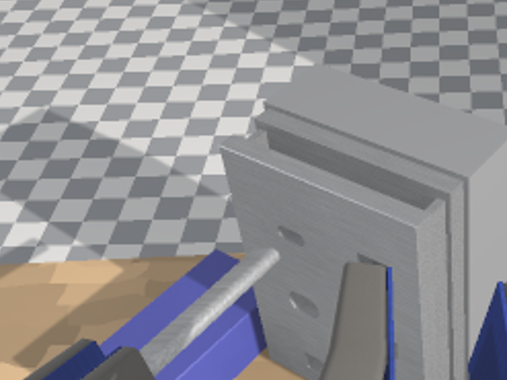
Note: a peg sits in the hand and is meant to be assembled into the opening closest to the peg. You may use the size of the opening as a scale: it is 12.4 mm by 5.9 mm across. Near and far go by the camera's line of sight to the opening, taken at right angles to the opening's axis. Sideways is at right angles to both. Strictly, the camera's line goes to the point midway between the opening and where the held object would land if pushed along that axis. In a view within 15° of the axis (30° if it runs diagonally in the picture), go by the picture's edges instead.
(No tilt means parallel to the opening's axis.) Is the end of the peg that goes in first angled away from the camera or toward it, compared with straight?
away
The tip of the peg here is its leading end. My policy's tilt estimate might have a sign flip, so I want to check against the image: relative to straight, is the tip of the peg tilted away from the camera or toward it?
The tip is tilted away from the camera.
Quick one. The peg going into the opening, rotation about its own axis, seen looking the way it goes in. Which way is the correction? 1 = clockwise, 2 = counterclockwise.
1
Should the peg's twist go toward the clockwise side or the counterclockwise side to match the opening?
clockwise
